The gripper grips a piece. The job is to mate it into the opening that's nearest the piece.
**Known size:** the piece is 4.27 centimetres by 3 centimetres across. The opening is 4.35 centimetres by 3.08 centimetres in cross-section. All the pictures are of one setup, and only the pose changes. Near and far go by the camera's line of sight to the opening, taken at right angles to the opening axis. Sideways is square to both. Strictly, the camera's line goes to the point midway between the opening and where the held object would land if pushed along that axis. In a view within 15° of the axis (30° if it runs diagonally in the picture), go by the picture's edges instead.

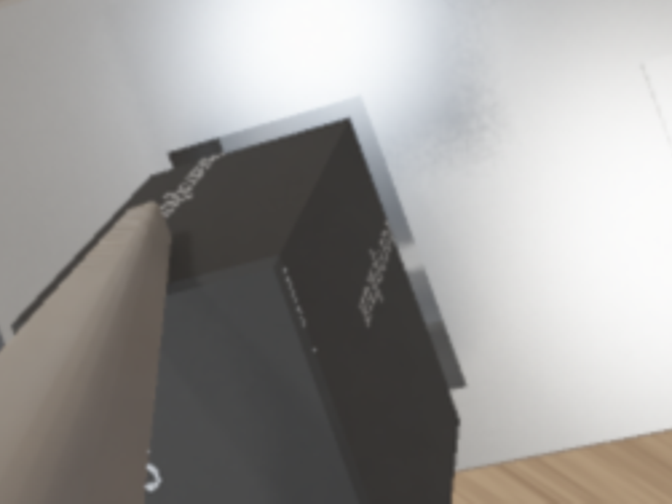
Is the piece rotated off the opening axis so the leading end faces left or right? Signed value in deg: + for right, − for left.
0
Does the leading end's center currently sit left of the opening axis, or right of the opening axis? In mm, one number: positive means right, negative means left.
0.0
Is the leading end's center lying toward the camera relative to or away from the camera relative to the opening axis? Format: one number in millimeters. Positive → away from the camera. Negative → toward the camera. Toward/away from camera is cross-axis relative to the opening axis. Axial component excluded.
0.0
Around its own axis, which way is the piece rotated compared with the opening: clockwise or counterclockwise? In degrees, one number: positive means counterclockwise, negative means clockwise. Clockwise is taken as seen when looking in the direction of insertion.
0
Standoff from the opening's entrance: 7.5 mm

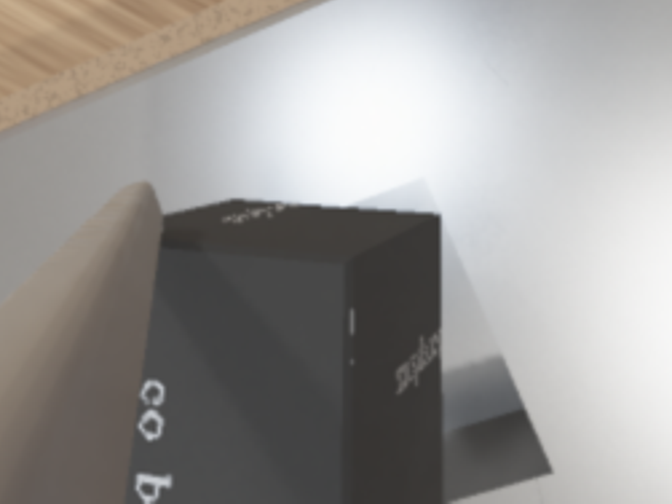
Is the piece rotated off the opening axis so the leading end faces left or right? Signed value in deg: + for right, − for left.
9
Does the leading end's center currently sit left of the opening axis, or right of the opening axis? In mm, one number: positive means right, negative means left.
-6.2
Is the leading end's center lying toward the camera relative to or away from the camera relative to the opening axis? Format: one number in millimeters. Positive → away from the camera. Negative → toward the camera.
-0.2
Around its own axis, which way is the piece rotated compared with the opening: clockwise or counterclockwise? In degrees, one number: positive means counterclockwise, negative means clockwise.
-22
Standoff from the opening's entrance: 11.6 mm

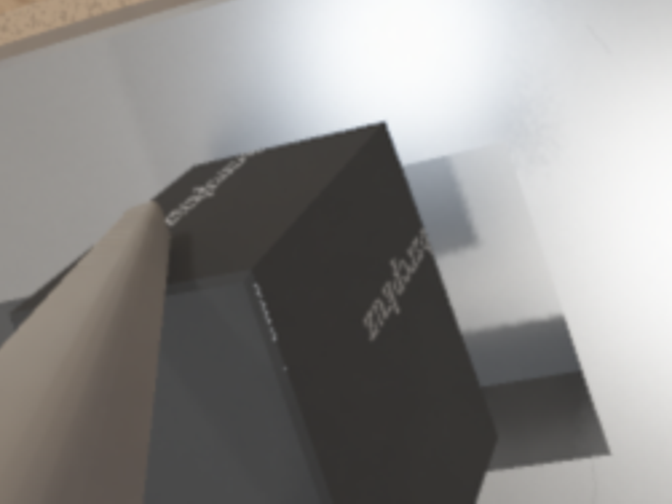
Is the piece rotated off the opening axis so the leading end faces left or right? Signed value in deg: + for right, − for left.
7
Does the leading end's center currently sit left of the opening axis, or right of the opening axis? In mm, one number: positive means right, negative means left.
-14.3
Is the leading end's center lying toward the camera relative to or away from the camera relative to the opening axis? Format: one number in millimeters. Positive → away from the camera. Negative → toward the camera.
-0.1
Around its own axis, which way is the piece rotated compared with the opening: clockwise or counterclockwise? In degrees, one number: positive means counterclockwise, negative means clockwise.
1
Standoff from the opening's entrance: 4.6 mm

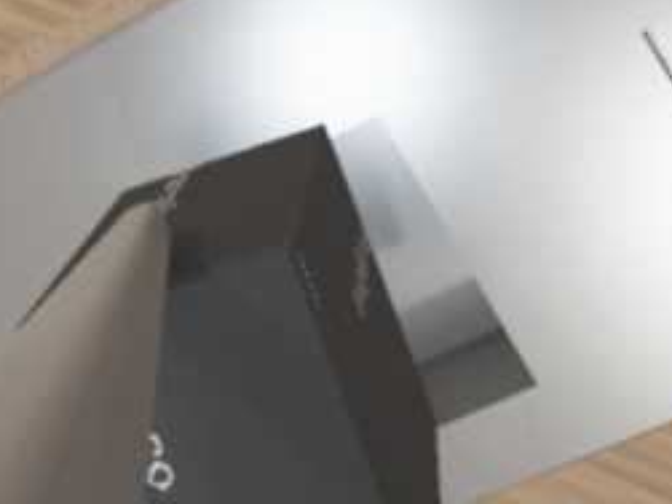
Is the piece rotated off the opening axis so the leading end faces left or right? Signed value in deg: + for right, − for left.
-5
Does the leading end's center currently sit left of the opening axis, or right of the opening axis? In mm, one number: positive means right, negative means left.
-10.7
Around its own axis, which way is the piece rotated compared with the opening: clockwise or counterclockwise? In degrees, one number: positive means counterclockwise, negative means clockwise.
-10
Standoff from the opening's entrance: 9.3 mm

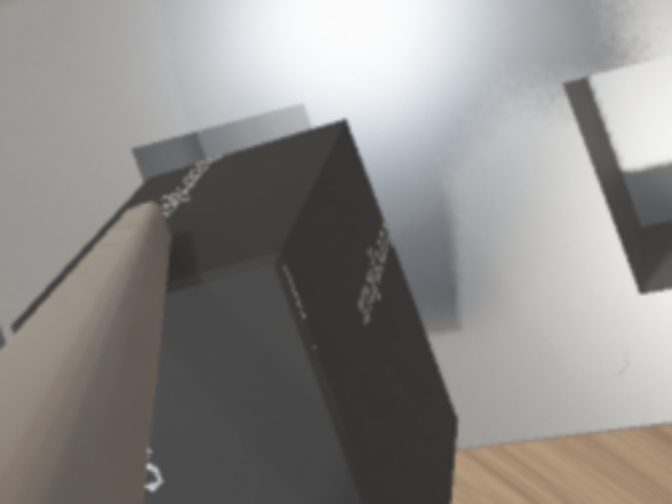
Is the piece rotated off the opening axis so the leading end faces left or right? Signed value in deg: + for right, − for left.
-4
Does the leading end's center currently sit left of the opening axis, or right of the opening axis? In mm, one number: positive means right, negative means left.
7.0
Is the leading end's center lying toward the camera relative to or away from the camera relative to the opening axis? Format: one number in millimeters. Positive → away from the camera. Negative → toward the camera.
-8.9
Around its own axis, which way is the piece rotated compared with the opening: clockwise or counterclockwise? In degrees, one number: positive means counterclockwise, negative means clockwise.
0
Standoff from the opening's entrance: 13.8 mm

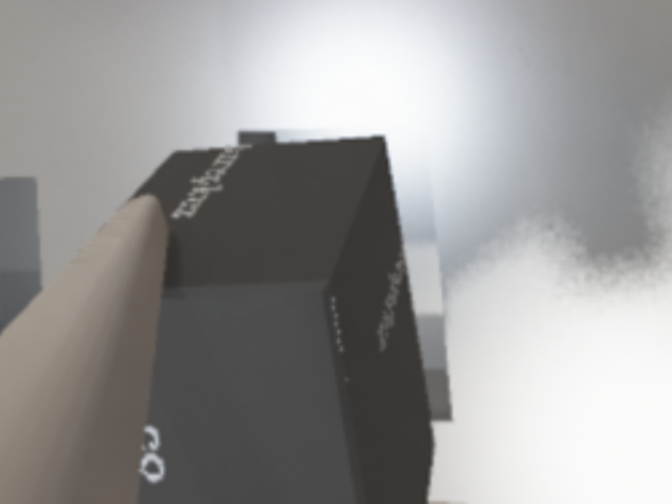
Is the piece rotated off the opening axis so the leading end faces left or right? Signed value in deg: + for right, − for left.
-3
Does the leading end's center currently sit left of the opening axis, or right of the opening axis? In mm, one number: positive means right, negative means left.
-0.3
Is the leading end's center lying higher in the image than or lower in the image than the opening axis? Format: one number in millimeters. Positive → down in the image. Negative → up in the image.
-2.6
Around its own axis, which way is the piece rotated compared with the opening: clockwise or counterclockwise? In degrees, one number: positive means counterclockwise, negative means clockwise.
2
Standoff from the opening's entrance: 20.7 mm

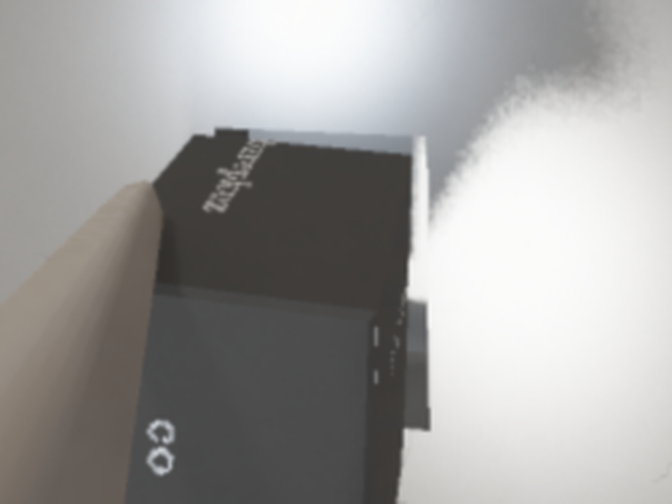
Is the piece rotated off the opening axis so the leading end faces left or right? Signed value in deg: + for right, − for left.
0
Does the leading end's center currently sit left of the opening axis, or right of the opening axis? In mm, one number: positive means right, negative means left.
-2.2
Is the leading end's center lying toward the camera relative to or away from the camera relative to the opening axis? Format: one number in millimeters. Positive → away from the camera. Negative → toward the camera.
-1.4
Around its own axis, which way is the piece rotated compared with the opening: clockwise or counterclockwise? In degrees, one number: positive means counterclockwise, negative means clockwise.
-3
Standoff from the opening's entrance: 9.3 mm

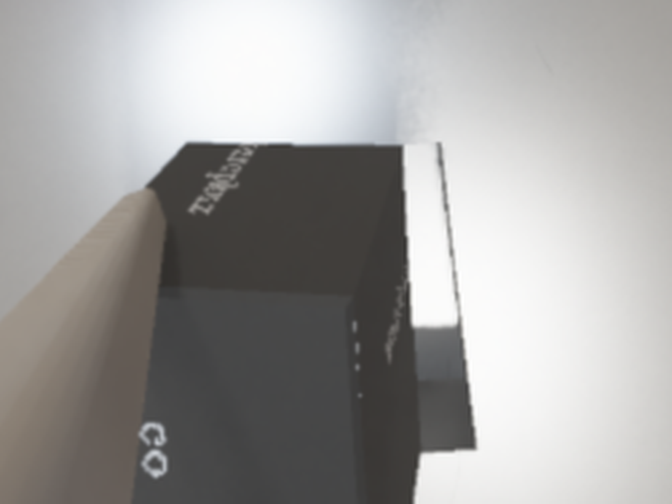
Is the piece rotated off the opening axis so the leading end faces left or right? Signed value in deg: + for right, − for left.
8
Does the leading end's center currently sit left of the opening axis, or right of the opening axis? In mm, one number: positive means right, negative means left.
-6.7
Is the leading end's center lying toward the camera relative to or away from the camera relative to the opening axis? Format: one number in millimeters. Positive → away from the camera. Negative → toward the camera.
-3.1
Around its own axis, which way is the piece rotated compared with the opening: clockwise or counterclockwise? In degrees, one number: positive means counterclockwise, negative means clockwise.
-4
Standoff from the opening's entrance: 5.7 mm
